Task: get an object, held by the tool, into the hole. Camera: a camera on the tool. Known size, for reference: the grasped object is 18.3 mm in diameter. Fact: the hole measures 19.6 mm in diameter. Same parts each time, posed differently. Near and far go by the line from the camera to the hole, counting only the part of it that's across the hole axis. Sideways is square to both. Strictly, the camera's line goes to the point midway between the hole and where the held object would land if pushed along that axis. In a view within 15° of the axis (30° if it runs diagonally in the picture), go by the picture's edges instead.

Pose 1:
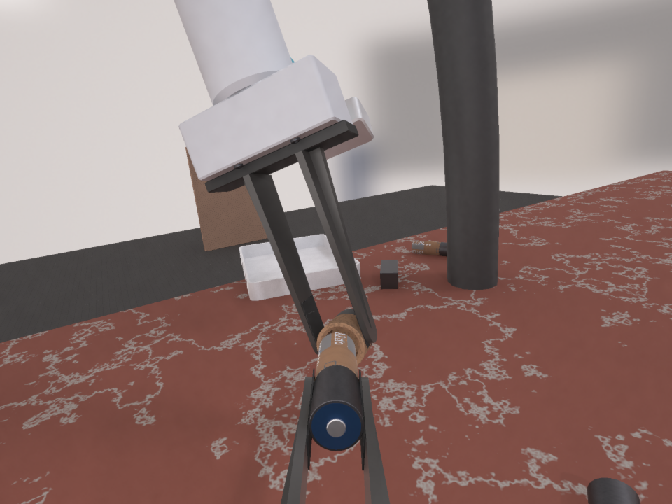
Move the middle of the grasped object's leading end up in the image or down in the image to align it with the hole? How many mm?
down, 3.3 mm
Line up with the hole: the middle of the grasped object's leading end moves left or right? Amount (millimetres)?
left, 2.1 mm
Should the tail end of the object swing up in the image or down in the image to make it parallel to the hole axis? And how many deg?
0°
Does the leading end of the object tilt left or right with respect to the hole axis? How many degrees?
left, 17°
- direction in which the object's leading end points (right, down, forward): [0.01, -0.13, 0.99]

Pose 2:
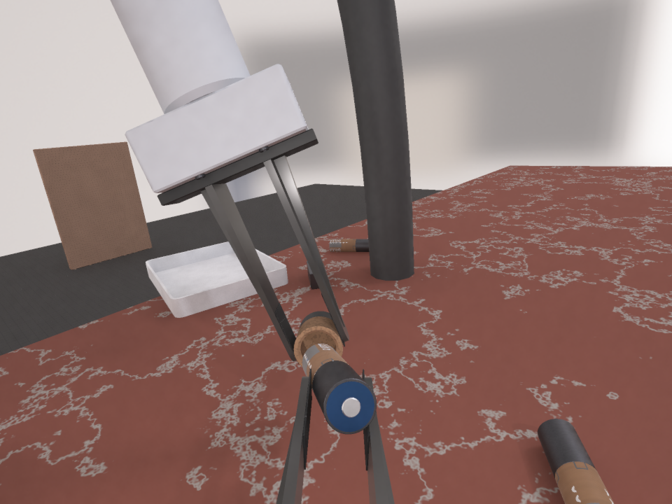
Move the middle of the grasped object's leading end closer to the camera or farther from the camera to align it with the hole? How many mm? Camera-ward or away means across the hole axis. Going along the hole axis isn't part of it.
farther, 1.0 mm
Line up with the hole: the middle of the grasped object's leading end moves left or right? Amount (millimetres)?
left, 1.8 mm
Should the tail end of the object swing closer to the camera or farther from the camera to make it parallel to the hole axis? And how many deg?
farther, 12°
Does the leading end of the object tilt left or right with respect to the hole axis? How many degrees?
left, 10°
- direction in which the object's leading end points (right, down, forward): [-0.19, 0.06, 0.98]

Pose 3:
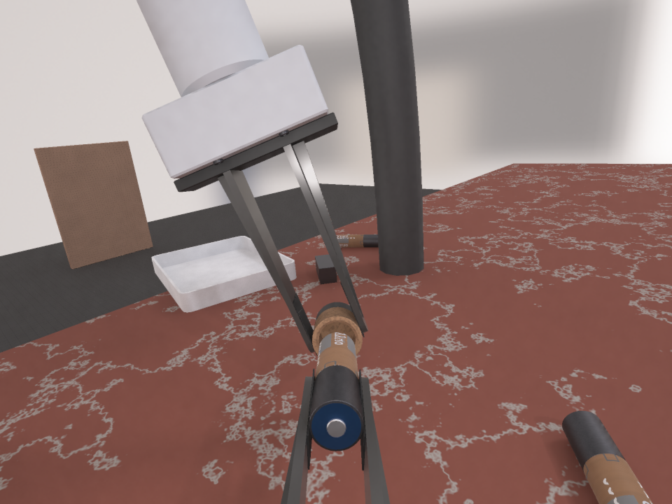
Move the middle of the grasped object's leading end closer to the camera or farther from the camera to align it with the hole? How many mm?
0.0 mm
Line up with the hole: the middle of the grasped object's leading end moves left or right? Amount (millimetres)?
0.0 mm
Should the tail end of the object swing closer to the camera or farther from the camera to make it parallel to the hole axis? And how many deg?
0°
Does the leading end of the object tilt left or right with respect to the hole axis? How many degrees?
0°
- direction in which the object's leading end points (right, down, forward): [0.01, -0.13, 0.99]

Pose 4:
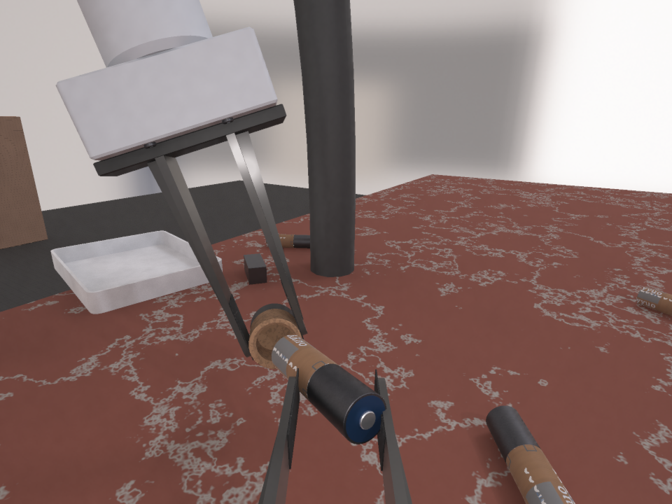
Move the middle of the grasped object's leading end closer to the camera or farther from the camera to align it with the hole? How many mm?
closer, 2.2 mm
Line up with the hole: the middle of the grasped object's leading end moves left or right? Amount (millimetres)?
left, 5.8 mm
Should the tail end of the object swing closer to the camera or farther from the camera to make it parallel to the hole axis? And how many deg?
closer, 2°
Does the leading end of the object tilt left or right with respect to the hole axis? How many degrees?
left, 20°
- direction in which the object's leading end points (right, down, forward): [-0.51, -0.12, 0.85]

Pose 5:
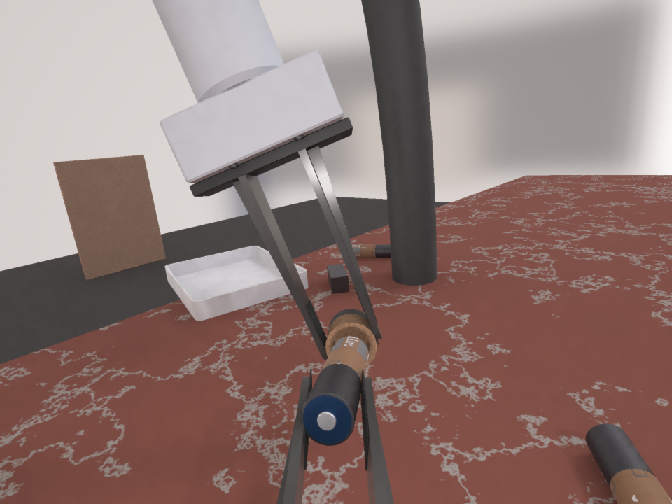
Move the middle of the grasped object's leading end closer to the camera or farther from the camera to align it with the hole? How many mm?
0.0 mm
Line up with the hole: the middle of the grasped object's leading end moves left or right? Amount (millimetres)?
right, 0.4 mm
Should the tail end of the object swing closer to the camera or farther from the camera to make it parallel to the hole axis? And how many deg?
farther, 2°
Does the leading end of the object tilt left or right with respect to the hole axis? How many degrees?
right, 7°
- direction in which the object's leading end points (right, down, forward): [0.16, -0.07, 0.98]

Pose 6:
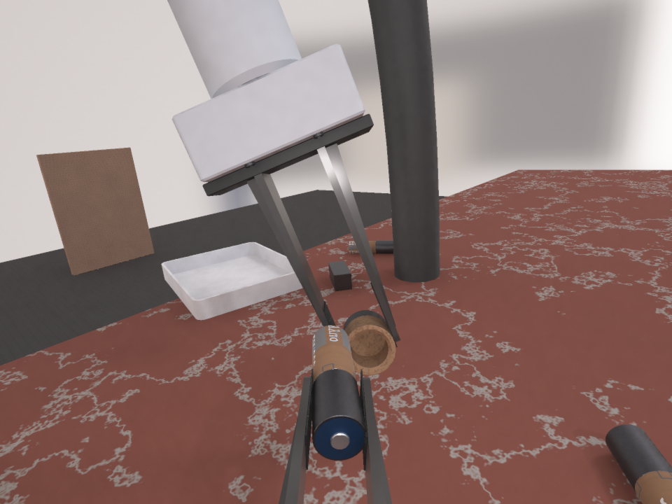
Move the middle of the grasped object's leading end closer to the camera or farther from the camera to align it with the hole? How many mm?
farther, 8.1 mm
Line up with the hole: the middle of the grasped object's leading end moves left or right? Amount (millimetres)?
right, 19.2 mm
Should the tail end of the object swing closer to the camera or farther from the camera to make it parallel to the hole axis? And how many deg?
closer, 9°
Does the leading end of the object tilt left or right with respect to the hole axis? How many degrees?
left, 3°
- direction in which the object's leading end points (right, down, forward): [-0.06, -0.27, 0.96]

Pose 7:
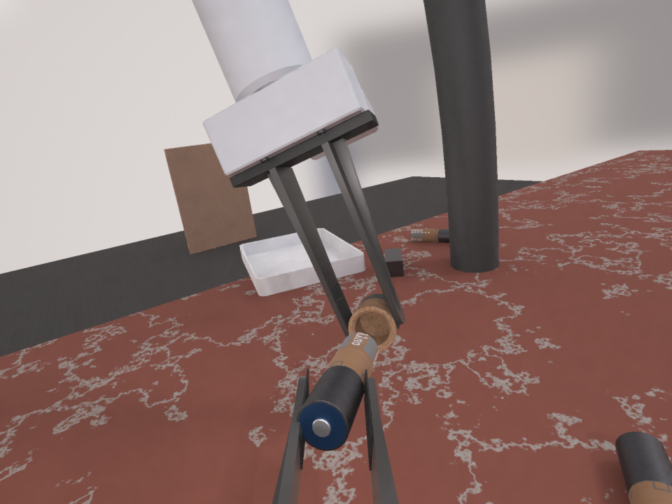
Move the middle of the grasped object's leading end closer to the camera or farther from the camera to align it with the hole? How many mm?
closer, 2.6 mm
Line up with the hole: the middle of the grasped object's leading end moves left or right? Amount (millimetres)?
right, 0.9 mm
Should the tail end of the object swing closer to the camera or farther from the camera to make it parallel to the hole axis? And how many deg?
0°
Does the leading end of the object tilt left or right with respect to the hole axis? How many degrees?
0°
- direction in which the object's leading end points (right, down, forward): [0.26, -0.14, 0.95]
